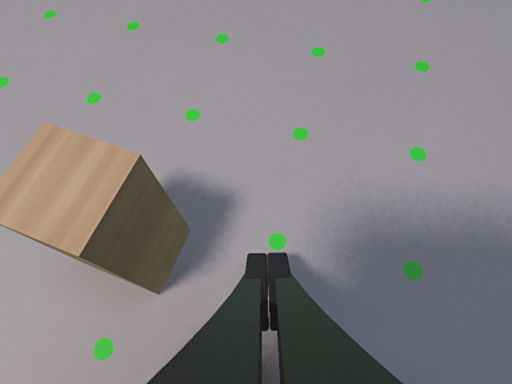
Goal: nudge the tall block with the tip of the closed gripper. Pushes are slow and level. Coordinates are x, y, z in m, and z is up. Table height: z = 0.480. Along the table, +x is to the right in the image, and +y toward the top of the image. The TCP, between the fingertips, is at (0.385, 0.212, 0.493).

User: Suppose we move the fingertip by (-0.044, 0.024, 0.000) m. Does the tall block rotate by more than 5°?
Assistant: Yes
